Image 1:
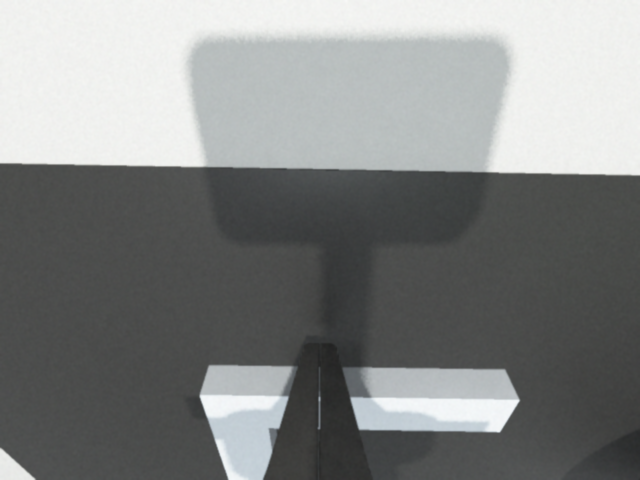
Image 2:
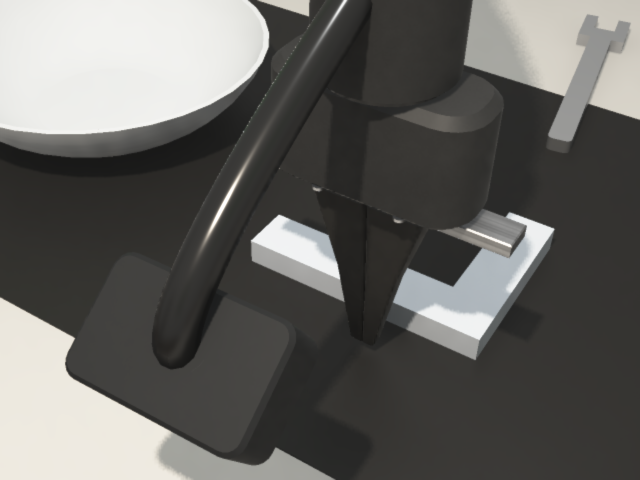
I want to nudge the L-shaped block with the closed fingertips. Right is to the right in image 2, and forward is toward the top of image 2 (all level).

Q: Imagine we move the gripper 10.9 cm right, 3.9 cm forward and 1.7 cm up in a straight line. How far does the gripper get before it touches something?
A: About 2.2 cm
